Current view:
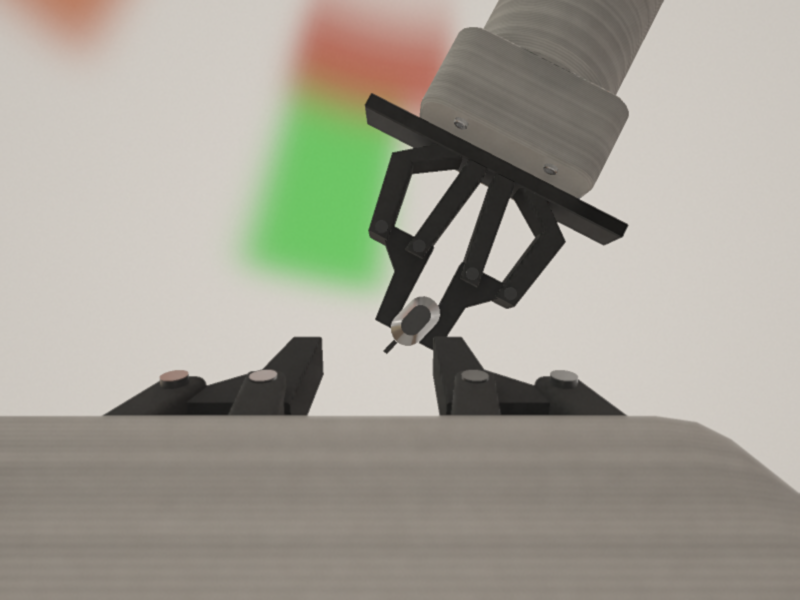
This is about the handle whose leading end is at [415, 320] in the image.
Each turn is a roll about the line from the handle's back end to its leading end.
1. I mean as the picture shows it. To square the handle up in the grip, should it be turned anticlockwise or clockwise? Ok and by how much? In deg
16 degrees anticlockwise
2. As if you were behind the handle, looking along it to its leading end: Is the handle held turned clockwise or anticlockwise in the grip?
anticlockwise
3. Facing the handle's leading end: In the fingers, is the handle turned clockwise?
yes
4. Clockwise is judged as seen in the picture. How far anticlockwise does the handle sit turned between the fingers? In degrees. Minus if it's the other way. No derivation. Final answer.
-16
